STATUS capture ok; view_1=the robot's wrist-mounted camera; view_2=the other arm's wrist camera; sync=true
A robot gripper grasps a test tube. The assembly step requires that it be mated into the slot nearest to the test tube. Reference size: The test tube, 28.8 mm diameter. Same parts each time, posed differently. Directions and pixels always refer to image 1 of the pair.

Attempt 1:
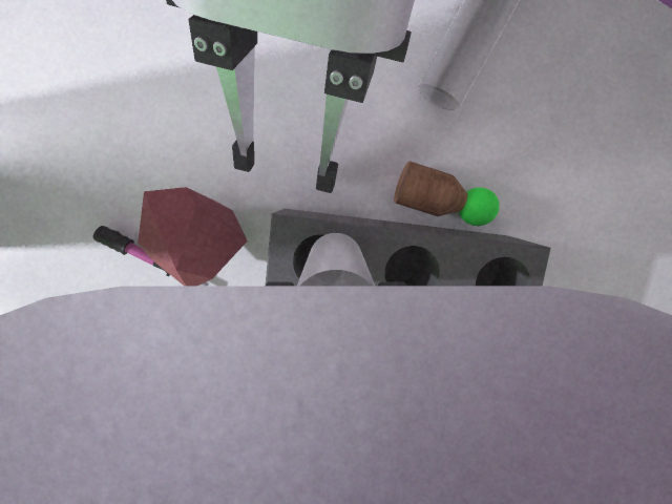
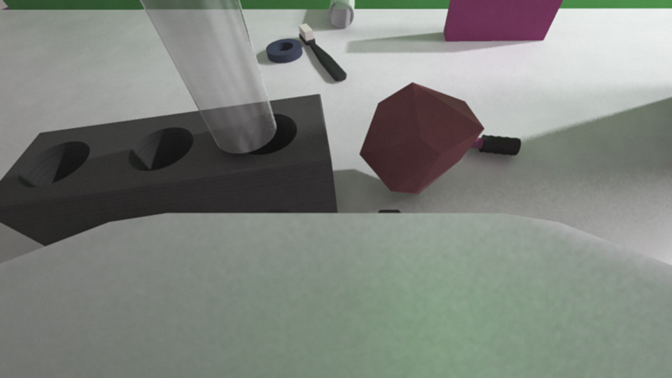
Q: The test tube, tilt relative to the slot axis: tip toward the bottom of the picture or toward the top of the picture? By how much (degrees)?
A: 0.0 degrees
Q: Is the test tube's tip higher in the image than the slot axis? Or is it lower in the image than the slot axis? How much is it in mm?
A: higher, 2.7 mm
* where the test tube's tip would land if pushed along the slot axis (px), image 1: (335, 257)
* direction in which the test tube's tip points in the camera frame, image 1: [0.00, -0.17, 0.98]

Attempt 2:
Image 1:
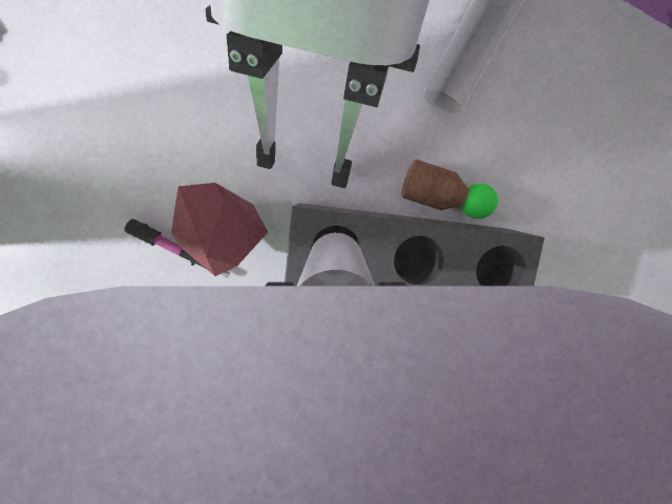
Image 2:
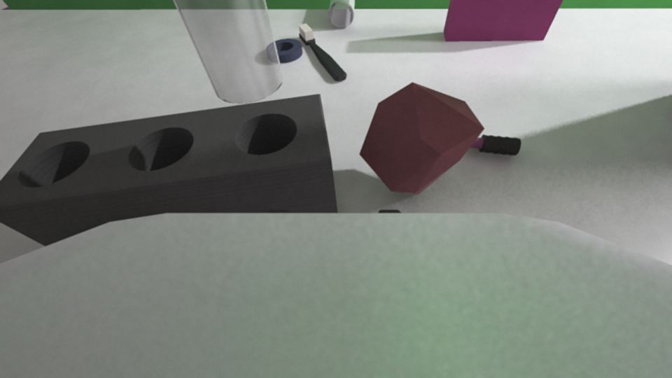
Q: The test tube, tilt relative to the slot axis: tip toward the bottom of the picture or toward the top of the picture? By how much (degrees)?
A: 0.0 degrees
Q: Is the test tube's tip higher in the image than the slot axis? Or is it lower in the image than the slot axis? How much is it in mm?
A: 0.0 mm
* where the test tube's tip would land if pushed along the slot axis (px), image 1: (336, 250)
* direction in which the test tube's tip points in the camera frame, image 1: [0.00, -0.17, 0.98]

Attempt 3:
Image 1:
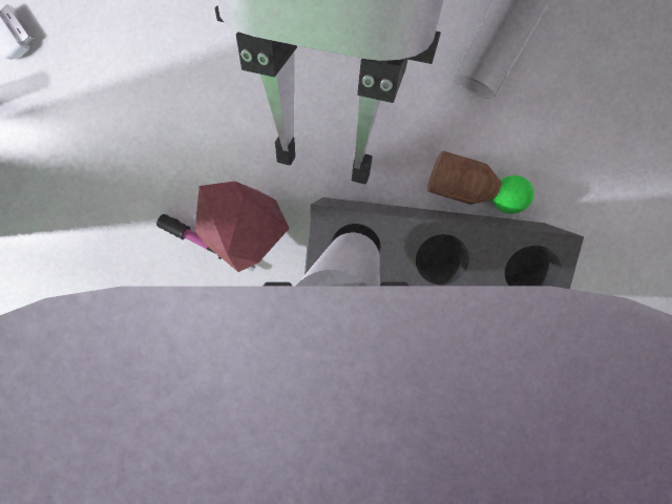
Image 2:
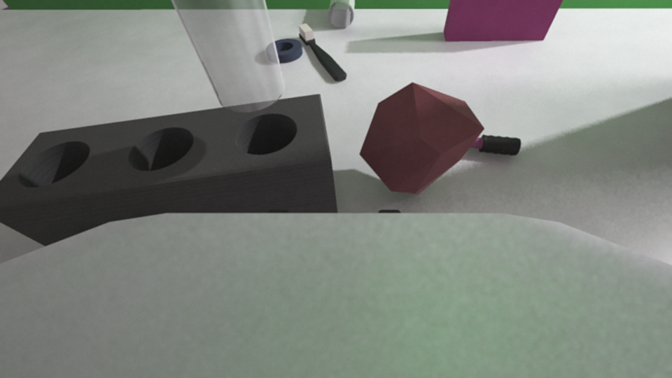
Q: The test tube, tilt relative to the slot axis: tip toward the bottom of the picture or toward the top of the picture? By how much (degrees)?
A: down, 3.1 degrees
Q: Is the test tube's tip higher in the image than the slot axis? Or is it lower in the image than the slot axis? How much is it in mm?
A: lower, 0.3 mm
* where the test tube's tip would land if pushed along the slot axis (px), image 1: (355, 249)
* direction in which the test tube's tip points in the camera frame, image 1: [0.12, -0.18, 0.98]

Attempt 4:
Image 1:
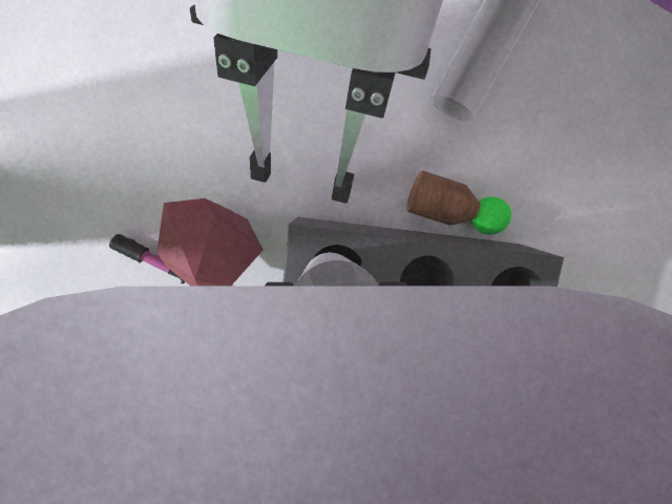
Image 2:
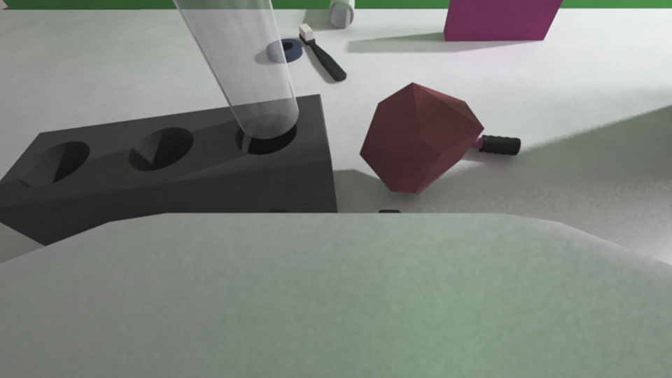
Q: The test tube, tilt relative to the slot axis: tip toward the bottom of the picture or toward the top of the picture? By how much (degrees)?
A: down, 8.7 degrees
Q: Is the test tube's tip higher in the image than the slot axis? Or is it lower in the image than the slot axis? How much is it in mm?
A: lower, 2.4 mm
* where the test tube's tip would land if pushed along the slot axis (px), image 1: (330, 275)
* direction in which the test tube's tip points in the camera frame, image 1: [-0.04, -0.02, 1.00]

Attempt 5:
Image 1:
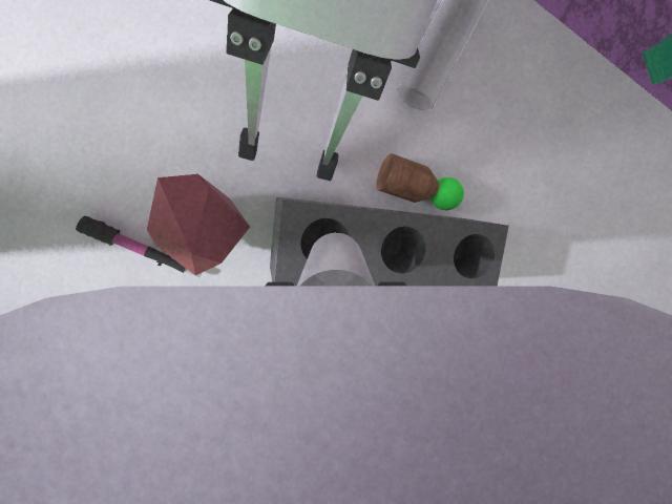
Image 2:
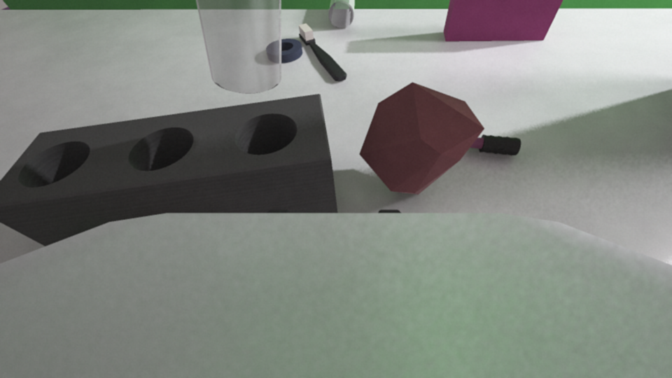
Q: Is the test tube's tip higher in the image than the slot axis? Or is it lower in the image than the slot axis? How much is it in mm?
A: lower, 4.3 mm
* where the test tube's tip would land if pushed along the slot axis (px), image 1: (326, 250)
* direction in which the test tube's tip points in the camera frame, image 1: [0.00, -0.17, 0.98]
